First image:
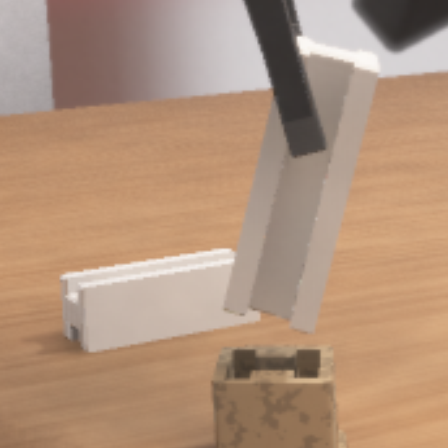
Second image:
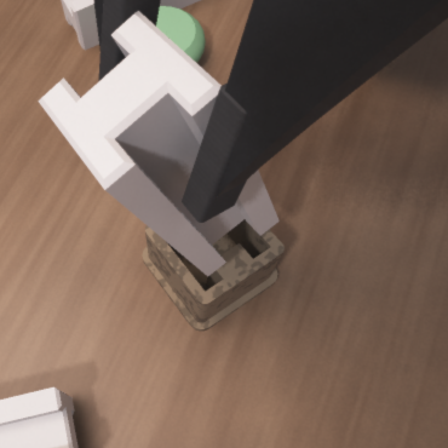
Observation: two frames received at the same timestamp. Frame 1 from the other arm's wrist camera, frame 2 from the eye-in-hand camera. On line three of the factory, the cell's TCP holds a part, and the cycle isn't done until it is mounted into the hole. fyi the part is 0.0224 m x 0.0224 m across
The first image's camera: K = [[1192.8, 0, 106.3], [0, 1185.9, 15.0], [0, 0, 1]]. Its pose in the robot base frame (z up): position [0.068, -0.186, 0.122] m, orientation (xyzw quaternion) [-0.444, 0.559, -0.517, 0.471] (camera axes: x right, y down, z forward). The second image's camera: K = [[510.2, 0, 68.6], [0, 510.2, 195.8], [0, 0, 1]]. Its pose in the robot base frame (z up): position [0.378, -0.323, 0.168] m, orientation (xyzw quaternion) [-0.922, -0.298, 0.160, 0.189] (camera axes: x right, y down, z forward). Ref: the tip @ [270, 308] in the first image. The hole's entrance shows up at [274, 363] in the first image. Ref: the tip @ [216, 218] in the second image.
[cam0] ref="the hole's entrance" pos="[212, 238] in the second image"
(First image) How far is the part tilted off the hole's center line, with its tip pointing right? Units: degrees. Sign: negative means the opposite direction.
-17
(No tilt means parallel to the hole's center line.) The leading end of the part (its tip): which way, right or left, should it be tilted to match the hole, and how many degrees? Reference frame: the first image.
Right, 17°
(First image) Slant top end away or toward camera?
away
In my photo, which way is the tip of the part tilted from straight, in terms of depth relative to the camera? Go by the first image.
Away from the camera
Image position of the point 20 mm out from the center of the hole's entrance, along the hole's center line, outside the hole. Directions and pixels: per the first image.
[268, 285]
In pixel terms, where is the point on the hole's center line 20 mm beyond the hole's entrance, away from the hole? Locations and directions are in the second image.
[217, 208]
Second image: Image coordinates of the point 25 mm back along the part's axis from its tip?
[191, 186]
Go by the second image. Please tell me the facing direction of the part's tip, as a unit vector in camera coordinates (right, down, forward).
[0.46, 0.33, 0.83]
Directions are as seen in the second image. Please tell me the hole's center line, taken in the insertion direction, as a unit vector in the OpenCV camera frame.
[0.18, 0.44, 0.88]
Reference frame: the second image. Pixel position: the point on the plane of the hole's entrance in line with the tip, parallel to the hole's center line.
[212, 238]
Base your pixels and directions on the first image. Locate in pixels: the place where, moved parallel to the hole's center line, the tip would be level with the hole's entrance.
[273, 363]
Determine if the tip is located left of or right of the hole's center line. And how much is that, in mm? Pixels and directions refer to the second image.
0.1 mm right
